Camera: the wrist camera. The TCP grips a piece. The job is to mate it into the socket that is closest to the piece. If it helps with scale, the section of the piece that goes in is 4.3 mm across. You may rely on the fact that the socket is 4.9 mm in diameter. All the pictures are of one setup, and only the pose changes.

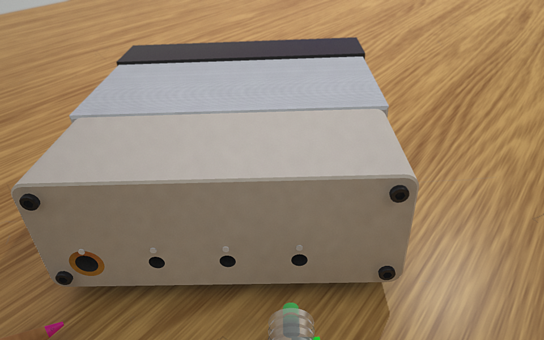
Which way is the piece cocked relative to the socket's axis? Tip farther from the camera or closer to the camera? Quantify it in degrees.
0 deg
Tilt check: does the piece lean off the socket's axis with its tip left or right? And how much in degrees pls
0 deg
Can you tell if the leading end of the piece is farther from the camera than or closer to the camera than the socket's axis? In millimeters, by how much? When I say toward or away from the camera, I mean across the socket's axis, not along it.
Farther, 0.1 mm
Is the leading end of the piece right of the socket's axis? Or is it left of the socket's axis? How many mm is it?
Left, 3.0 mm
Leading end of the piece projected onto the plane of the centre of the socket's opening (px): (289, 260)
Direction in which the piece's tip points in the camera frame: [0.02, -0.55, 0.84]

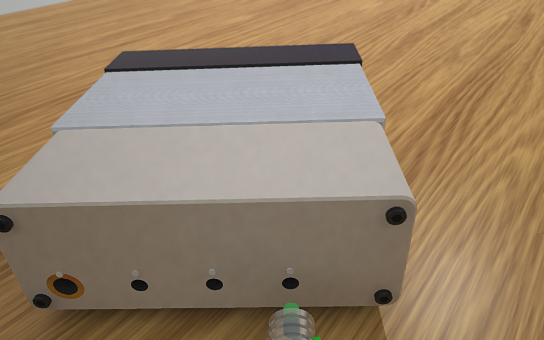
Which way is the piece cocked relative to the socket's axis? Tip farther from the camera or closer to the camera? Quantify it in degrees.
0 deg
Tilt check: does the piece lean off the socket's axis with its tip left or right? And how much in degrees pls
0 deg
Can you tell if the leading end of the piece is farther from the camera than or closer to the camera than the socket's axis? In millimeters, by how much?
0.0 mm
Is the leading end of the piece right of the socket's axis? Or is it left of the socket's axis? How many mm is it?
0.0 mm
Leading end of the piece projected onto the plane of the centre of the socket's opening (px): (290, 283)
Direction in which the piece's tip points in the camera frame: [0.02, -0.55, 0.84]

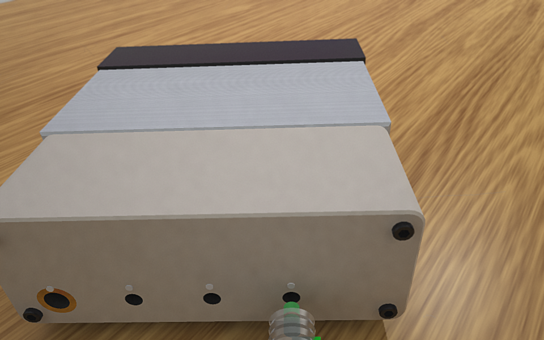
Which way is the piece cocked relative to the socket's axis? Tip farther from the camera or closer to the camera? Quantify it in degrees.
0 deg
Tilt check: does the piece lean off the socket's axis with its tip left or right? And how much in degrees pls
0 deg
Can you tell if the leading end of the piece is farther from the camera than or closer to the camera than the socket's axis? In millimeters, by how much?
0.0 mm
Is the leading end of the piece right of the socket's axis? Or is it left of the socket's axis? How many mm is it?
0.0 mm
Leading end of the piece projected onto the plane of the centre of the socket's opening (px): (291, 297)
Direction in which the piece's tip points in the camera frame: [0.02, -0.57, 0.82]

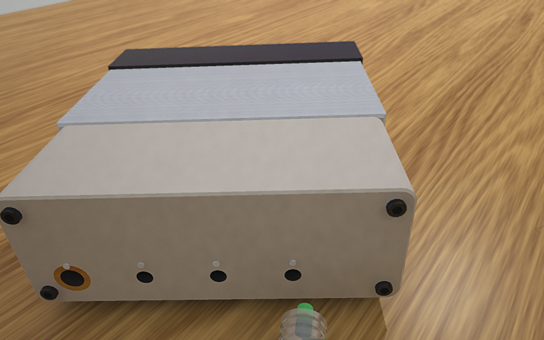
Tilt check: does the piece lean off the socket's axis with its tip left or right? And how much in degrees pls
Right, 7 deg
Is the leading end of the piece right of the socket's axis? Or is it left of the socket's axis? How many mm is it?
Right, 3.1 mm
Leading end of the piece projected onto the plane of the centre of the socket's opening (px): (303, 275)
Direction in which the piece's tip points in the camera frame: [0.14, -0.55, 0.83]

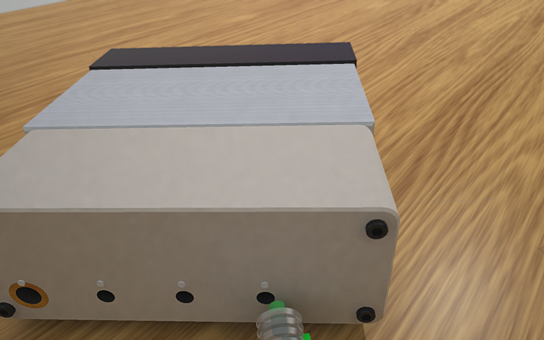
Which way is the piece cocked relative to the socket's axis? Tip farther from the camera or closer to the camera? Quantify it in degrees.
Closer, 3 deg
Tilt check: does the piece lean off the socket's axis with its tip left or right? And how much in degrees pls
Left, 9 deg
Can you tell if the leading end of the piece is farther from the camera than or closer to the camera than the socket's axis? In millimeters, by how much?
Farther, 1.6 mm
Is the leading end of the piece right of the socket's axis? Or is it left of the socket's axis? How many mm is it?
Right, 3.1 mm
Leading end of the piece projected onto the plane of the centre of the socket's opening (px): (276, 302)
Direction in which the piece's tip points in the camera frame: [-0.11, -0.60, 0.80]

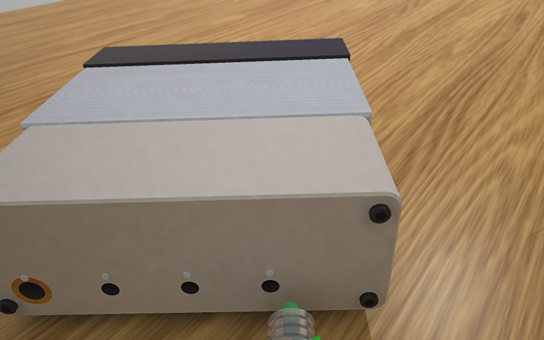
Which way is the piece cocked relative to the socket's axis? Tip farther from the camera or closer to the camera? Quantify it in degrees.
Closer, 1 deg
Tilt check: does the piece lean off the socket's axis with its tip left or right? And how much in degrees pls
0 deg
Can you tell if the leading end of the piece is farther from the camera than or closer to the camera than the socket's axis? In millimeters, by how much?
Farther, 4.4 mm
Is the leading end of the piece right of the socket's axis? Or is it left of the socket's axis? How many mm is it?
Right, 5.5 mm
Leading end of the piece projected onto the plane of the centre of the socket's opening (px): (290, 297)
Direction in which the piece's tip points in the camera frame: [0.02, -0.56, 0.83]

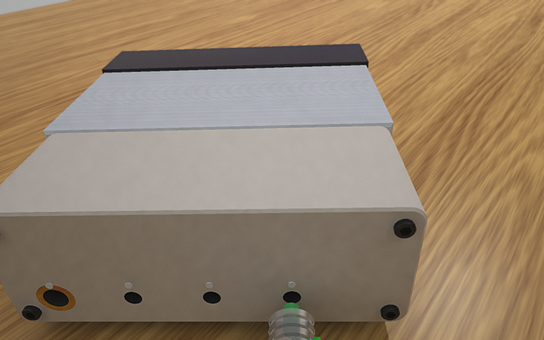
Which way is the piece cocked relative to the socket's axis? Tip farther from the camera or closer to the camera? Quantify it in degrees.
0 deg
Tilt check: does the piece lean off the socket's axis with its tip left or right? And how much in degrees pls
Left, 1 deg
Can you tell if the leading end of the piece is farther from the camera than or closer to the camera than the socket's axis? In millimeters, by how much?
Farther, 1.7 mm
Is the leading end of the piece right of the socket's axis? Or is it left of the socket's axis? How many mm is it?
Left, 0.3 mm
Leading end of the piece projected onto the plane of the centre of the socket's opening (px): (291, 301)
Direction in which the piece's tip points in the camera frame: [0.02, -0.55, 0.84]

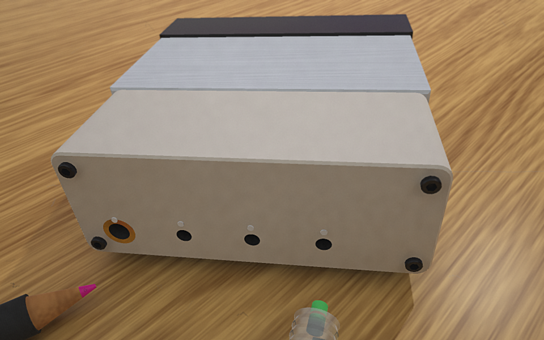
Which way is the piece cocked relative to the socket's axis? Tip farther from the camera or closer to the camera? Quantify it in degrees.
Closer, 4 deg
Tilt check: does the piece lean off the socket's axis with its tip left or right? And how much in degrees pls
Right, 8 deg
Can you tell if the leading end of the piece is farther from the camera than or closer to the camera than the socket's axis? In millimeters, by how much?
Farther, 1.4 mm
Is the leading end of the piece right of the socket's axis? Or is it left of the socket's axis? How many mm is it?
0.0 mm
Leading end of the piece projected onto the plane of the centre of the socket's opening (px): (323, 247)
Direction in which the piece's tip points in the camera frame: [0.27, -0.63, 0.73]
